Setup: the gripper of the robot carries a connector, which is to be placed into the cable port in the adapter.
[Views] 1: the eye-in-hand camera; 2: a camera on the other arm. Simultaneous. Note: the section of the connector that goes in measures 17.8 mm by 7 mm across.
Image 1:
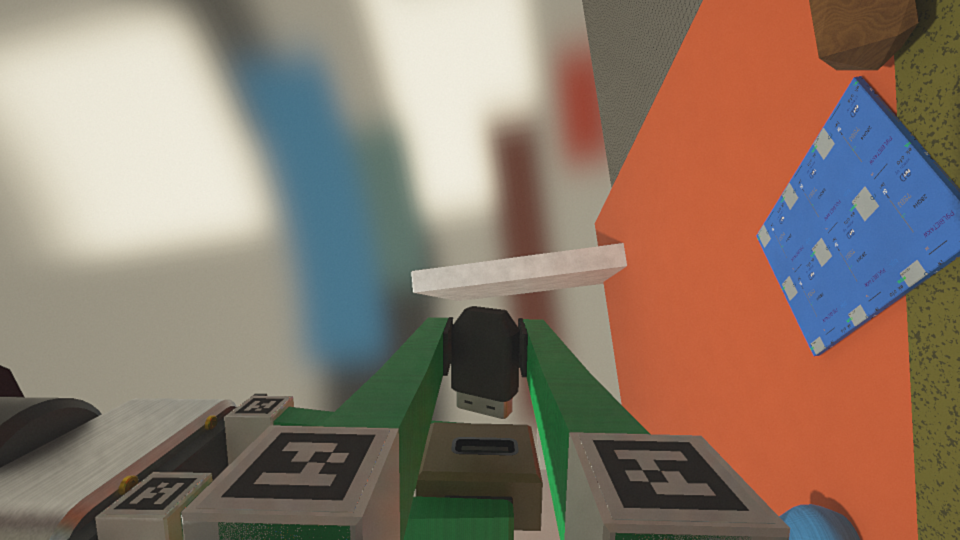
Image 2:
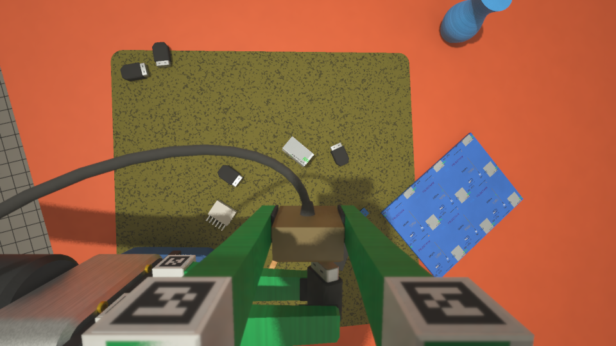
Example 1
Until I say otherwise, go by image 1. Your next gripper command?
Roll the connector 25° anticlockwise, as seen from its tail end. Move the connector 8.3 mm toward the viewer. Then slide it straight in.
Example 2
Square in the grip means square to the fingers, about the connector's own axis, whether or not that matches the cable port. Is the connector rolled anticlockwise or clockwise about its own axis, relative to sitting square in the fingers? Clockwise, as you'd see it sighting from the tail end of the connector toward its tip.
clockwise
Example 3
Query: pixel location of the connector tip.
(484, 409)
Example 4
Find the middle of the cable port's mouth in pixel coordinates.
(484, 445)
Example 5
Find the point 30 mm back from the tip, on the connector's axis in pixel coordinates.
(485, 318)
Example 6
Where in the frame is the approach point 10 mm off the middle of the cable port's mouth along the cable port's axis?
(485, 415)
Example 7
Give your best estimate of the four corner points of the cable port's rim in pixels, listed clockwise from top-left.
(456, 438), (513, 440), (515, 453), (454, 452)
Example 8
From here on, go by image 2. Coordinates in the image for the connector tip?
(324, 260)
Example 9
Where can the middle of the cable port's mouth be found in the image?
(307, 245)
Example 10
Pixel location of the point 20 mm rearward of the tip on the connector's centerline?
(323, 298)
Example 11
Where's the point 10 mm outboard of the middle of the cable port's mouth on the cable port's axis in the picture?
(307, 264)
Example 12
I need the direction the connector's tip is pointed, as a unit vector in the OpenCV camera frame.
[0.00, -0.99, -0.14]
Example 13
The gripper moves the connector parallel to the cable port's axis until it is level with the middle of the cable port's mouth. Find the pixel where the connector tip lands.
(324, 245)
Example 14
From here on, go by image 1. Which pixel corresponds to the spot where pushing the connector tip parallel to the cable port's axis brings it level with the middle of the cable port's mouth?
(483, 431)
